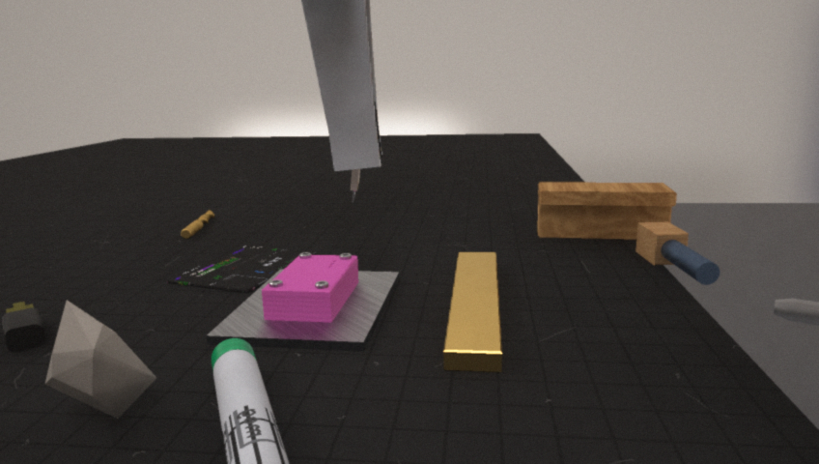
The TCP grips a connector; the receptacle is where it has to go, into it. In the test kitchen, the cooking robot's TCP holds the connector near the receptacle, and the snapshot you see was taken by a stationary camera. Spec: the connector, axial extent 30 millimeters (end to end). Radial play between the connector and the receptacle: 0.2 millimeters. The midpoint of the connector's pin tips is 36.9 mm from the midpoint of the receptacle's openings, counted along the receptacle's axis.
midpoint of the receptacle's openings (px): (332, 263)
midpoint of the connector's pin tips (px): (353, 197)
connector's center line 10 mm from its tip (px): (355, 179)
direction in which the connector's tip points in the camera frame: [-0.12, 0.89, 0.43]
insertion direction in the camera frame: [0.02, 0.97, 0.25]
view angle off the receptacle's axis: 72.6°
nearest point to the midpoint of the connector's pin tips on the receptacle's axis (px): (328, 197)
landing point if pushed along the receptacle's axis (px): (357, 264)
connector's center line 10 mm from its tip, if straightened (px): (352, 178)
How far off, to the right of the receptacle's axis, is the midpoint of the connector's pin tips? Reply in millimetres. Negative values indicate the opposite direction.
13
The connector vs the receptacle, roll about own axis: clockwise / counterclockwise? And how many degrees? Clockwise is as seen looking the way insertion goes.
9.2° counterclockwise
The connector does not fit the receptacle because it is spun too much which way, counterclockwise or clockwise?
counterclockwise
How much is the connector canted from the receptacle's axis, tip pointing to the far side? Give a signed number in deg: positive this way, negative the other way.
12.0
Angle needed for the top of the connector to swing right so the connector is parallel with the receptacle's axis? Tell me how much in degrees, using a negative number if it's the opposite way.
-6.7
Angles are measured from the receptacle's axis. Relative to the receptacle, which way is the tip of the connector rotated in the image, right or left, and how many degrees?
Left, 6.7 degrees
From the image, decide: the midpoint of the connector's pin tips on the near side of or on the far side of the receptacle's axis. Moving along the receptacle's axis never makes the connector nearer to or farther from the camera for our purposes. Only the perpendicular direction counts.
near side
